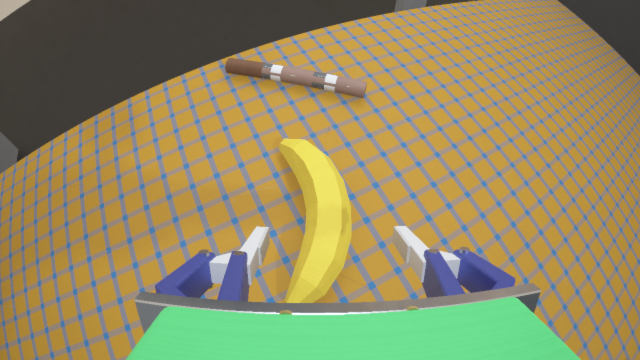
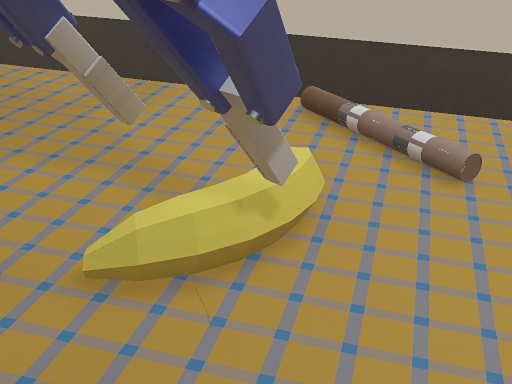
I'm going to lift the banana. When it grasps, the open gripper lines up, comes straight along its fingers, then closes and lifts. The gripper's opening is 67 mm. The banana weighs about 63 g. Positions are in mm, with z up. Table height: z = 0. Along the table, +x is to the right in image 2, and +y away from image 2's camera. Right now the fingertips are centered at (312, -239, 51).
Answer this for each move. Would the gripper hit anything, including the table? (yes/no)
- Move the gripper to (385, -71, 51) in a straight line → no
